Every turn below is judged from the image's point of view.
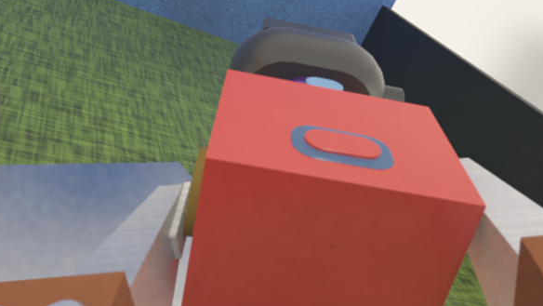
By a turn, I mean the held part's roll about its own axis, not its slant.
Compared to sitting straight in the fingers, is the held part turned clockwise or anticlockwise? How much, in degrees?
clockwise, 18 degrees
